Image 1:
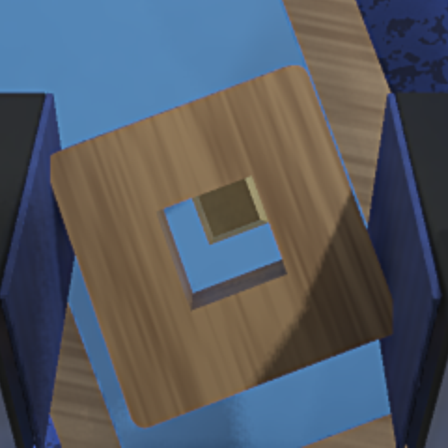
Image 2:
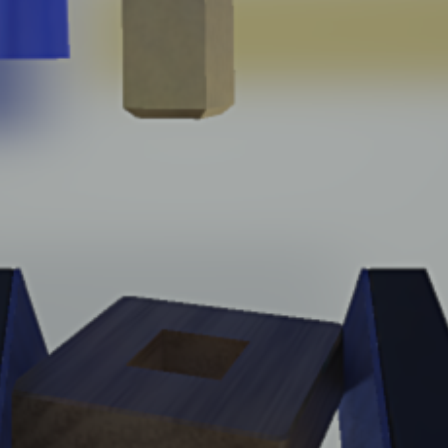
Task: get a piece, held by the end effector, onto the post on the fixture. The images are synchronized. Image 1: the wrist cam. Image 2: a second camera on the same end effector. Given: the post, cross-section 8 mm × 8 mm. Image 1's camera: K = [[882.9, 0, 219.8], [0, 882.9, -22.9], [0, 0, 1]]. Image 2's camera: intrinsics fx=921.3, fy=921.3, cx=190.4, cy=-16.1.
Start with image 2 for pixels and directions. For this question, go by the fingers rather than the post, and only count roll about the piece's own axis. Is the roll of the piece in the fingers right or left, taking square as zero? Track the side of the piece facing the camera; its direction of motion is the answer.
Left
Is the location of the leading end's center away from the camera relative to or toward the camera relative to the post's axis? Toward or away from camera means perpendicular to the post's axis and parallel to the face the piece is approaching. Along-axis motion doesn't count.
Away
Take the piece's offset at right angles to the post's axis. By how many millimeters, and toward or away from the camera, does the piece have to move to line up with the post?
3 mm toward the camera.
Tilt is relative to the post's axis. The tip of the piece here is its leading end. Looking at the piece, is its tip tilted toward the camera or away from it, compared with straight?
toward
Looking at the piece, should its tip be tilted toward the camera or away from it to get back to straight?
away
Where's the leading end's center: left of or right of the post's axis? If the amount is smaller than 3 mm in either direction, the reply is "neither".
neither
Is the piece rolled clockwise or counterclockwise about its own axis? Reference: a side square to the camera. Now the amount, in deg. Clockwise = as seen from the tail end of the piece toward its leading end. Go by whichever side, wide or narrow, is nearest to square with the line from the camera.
Counterclockwise, 20°
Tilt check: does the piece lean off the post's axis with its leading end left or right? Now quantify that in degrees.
Right, 1°
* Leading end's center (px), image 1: (221, 229)
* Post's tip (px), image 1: (228, 204)
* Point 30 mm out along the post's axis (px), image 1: (227, 283)
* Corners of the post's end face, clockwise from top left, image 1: (195, 190), (242, 172), (260, 219), (213, 237)
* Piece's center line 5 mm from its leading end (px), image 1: (221, 239)
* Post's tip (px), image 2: (180, 116)
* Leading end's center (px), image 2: (189, 353)
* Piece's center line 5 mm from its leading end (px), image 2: (189, 405)
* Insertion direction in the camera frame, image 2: [-0.01, -1.00, 0.07]
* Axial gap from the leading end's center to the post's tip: 22 mm
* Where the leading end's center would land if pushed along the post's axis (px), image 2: (186, 114)
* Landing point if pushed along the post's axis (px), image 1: (223, 182)
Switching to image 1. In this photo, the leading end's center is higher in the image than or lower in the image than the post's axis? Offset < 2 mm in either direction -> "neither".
Higher
